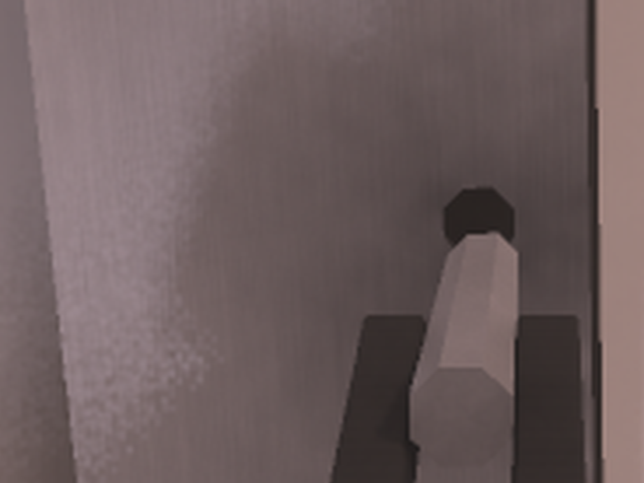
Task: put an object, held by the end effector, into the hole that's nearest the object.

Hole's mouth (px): (478, 223)
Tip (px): (483, 268)
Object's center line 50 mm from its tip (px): (469, 361)
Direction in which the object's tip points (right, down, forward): [-0.01, -0.26, 0.96]
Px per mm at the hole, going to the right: 6.7
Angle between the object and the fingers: 15°
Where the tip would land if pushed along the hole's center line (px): (490, 227)
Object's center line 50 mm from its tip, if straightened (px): (467, 368)

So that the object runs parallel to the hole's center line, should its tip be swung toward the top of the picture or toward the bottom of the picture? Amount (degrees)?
Up, 1°

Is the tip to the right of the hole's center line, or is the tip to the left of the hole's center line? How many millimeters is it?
Right, 2 mm

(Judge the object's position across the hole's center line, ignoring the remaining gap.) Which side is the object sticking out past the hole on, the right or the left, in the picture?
right
